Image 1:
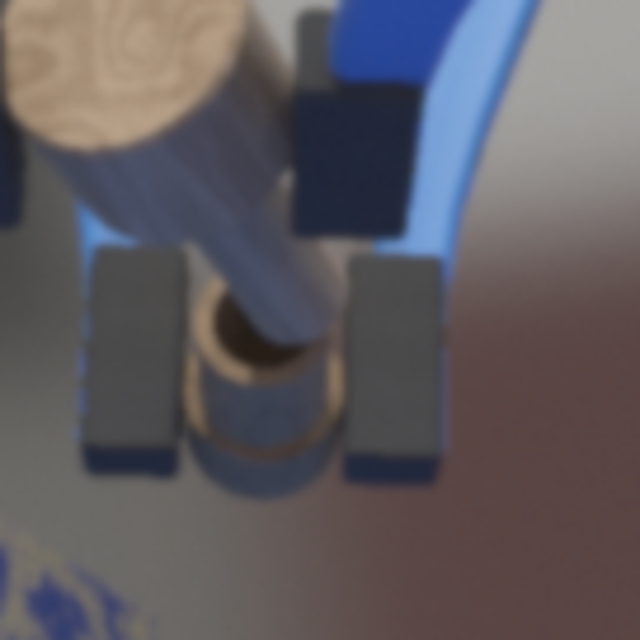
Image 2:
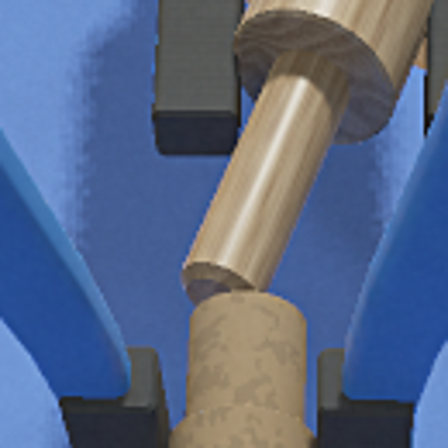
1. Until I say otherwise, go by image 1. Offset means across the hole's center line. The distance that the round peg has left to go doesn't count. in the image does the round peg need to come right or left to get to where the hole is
left

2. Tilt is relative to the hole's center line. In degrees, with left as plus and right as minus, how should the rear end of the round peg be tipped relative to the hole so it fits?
-19°

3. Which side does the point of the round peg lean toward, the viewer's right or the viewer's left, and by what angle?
The viewer's right, 19°

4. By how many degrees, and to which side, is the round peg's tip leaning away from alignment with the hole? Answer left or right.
19 degrees, right

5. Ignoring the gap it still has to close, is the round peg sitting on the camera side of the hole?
No
